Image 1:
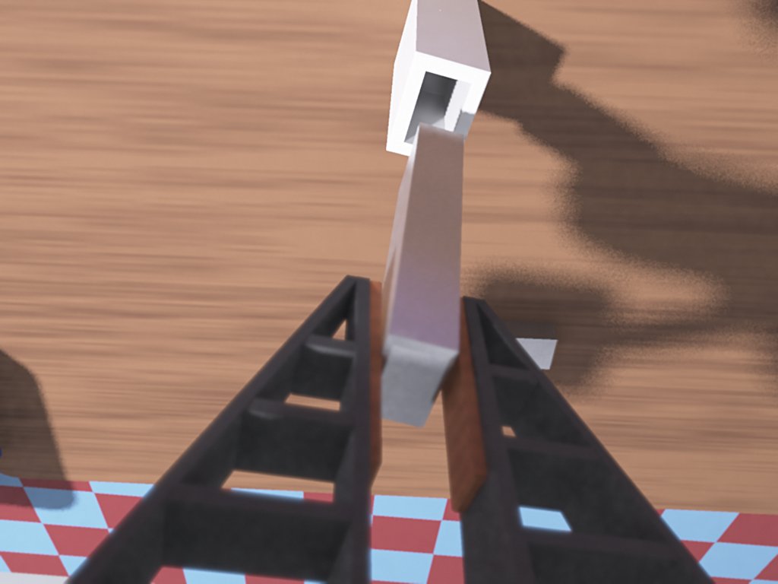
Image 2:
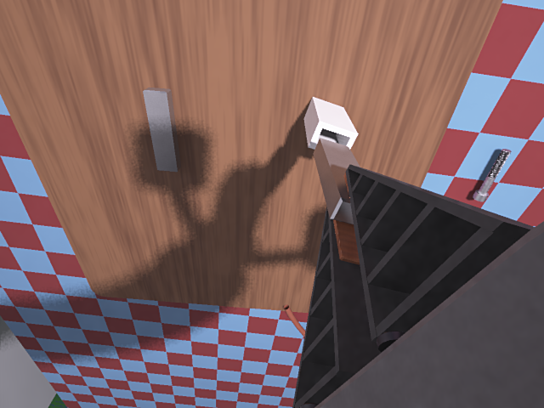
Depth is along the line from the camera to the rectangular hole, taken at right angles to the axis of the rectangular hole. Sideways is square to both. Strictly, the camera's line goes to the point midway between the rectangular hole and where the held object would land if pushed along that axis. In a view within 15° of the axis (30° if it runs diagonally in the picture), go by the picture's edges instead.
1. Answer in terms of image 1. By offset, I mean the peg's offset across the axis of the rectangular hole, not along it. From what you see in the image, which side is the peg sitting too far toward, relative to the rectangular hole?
The left

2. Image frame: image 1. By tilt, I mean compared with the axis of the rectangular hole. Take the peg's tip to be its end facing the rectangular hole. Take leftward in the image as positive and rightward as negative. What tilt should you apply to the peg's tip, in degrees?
3°

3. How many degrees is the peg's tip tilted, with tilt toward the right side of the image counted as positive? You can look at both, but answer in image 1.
3°

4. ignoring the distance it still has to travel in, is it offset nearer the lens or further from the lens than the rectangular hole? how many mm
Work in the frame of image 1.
further from the lens, 3.3 mm

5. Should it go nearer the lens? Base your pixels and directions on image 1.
Yes

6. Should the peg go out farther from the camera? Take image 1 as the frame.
No
